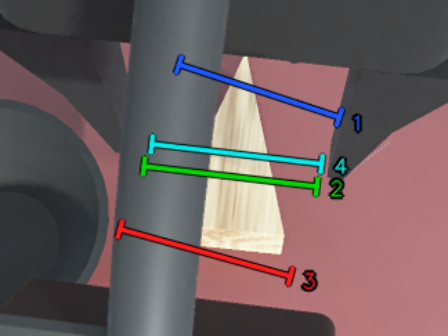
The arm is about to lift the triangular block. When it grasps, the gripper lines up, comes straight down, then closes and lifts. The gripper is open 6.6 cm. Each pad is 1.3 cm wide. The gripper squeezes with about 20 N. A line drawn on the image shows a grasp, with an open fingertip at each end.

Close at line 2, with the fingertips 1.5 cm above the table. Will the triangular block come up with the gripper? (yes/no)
yes
